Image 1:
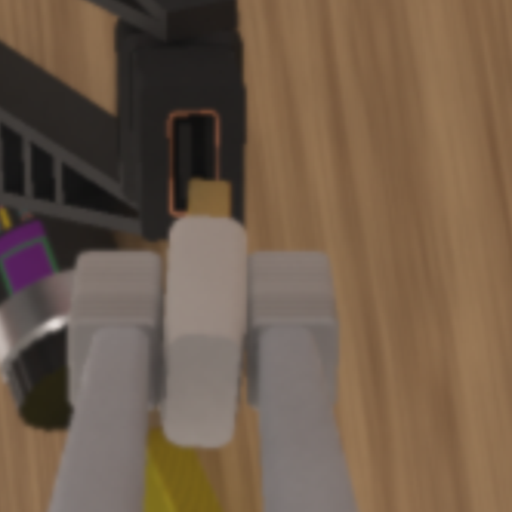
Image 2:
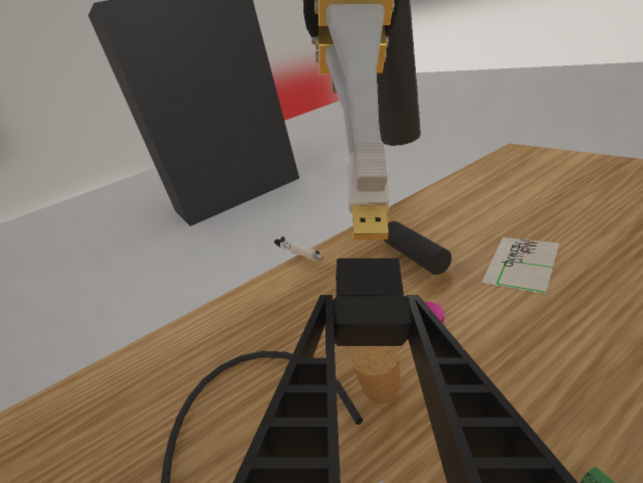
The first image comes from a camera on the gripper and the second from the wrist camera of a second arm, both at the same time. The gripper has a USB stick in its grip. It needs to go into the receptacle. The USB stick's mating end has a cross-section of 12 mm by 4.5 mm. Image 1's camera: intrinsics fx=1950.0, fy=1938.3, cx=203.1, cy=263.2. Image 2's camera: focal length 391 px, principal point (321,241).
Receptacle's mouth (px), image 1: (193,163)
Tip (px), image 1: (206,228)
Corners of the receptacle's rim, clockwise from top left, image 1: (171,114), (215,113), (215,211), (172,213)
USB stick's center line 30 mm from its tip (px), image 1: (202,360)
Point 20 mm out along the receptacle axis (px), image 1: (212,235)
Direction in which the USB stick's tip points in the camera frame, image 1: [0.01, -0.45, 0.89]
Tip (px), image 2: (370,237)
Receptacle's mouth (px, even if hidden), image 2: (366,268)
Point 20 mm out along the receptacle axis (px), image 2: (362,220)
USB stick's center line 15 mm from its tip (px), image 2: (368,201)
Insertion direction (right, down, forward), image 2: [0.00, 0.81, -0.58]
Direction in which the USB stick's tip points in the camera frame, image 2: [-0.01, 0.88, -0.48]
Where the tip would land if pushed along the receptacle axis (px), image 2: (373,268)
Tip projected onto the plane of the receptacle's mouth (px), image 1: (194,182)
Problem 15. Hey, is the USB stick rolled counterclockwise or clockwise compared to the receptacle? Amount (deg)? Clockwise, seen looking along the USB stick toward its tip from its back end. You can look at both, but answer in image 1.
Clockwise, 4°
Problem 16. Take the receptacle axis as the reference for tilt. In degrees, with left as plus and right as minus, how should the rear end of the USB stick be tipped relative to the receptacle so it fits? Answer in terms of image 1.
-7°
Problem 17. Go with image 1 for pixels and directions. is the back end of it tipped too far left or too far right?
left
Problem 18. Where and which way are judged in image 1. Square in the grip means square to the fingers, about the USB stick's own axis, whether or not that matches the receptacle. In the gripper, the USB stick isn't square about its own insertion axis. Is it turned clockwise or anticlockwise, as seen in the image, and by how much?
clockwise, 4°
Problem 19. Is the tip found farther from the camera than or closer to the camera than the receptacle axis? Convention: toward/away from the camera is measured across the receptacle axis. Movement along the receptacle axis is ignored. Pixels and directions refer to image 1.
Farther
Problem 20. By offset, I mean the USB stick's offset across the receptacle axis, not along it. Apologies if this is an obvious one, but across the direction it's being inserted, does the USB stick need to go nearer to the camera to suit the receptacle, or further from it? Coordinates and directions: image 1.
nearer
